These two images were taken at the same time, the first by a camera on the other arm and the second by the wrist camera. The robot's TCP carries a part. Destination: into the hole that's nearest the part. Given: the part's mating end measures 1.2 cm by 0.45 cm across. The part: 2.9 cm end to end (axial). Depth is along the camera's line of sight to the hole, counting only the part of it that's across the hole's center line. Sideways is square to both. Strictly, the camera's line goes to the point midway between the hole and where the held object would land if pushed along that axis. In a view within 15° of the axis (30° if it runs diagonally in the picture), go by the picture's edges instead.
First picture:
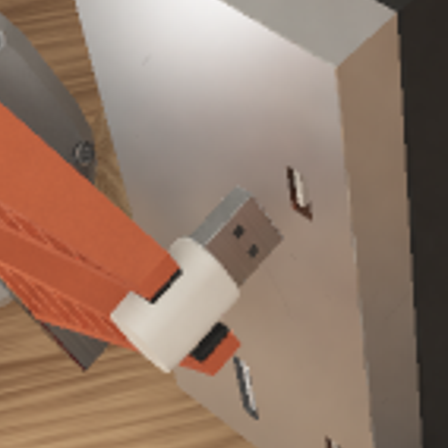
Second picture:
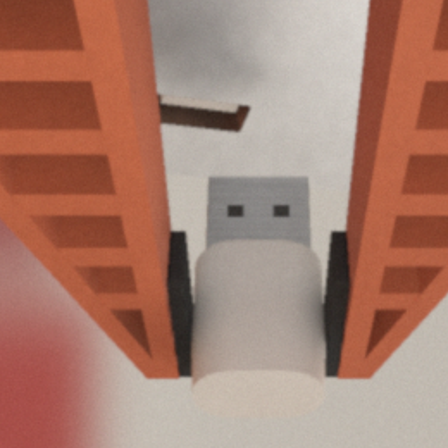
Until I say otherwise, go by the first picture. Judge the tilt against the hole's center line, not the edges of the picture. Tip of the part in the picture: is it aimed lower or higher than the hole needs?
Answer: higher

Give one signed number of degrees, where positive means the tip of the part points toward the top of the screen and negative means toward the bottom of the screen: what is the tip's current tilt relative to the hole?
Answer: 4

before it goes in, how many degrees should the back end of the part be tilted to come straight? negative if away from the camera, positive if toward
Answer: +9°

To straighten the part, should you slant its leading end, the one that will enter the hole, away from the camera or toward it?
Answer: away

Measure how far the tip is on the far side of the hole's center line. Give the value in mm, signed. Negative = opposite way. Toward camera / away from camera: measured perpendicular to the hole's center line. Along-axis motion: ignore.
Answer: -6.1

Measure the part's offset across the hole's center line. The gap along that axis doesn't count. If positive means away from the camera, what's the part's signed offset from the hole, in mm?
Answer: -6.1 mm

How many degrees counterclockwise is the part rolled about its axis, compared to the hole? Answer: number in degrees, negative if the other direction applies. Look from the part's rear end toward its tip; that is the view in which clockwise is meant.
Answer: 19
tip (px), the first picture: (260, 211)
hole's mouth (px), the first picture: (299, 194)
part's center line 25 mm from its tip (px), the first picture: (157, 325)
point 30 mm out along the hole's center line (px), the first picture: (176, 310)
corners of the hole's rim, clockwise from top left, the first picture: (285, 165), (307, 178), (312, 222), (292, 208)
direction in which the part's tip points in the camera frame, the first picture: [0.64, -0.68, 0.35]
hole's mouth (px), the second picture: (199, 113)
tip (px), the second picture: (258, 188)
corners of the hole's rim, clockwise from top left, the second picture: (155, 93), (252, 106), (240, 132), (146, 121)
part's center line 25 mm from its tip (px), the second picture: (258, 362)
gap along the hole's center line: 10.1 mm
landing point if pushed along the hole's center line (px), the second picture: (245, 125)
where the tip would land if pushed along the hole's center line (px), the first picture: (300, 173)

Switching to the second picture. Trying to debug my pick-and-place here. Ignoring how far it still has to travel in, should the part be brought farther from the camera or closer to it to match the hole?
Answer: Closer

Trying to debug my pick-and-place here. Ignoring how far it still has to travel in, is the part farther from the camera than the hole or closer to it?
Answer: Farther

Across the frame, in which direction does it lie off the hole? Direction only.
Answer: right

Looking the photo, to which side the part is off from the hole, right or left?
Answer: Right
